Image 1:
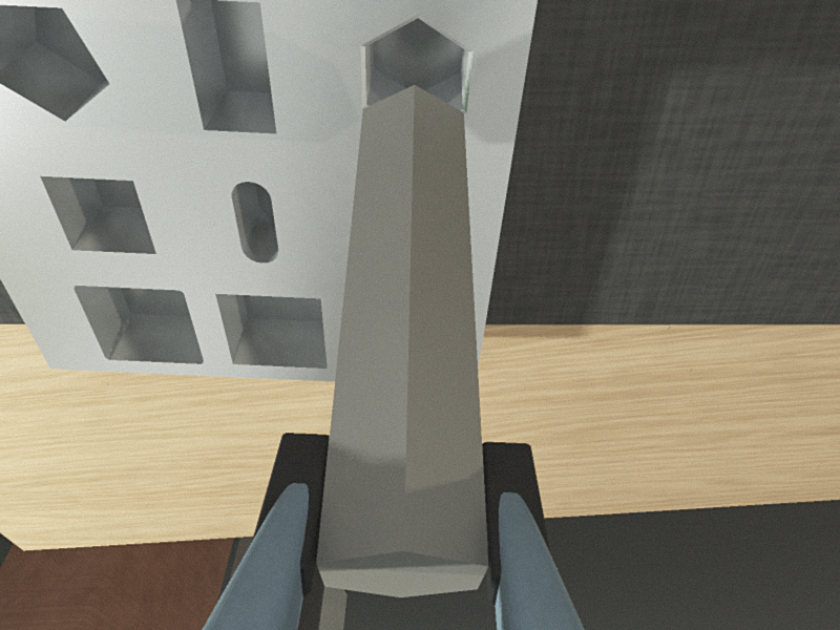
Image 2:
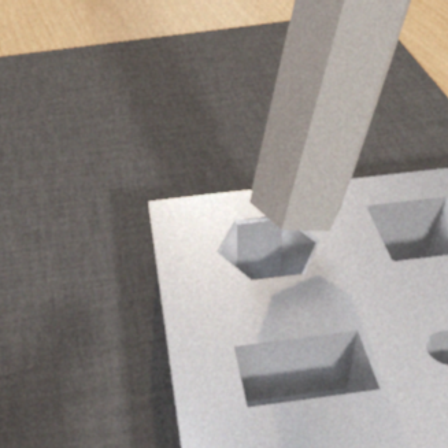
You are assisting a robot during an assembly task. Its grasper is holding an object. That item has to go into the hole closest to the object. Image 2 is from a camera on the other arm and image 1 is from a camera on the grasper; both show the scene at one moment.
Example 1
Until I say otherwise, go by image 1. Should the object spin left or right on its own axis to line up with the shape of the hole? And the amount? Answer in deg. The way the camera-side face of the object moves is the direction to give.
0°
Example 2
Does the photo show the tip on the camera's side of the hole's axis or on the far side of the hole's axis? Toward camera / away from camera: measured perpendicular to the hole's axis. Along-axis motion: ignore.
Far side
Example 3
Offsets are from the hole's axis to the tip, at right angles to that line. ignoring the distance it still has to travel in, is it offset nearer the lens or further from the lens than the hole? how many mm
further from the lens, 7.5 mm
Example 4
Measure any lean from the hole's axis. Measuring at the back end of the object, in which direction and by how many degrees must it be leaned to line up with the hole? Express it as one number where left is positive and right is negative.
+2°
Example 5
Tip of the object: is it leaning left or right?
Left.
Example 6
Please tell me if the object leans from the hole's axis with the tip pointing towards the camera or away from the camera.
Towards
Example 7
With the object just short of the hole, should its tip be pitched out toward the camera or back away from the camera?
Back away from the camera
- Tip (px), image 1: (412, 134)
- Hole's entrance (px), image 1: (415, 80)
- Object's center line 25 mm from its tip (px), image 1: (410, 206)
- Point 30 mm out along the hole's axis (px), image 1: (411, 137)
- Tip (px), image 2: (295, 204)
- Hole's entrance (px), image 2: (268, 245)
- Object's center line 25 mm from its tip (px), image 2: (318, 124)
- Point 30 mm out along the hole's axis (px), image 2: (271, 160)
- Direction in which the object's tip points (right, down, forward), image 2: [-0.15, 0.70, 0.70]
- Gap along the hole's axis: 14.3 mm
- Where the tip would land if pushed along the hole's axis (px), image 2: (293, 242)
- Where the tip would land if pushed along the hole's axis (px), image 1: (414, 108)
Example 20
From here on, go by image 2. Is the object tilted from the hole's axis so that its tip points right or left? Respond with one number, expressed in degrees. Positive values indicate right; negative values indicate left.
-10
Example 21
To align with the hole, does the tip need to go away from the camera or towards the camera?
Towards
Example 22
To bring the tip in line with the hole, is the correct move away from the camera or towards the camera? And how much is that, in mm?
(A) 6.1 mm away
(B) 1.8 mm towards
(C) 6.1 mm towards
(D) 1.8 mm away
B
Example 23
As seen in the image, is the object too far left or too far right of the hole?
Too far right
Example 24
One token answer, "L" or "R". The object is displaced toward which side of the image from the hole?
R
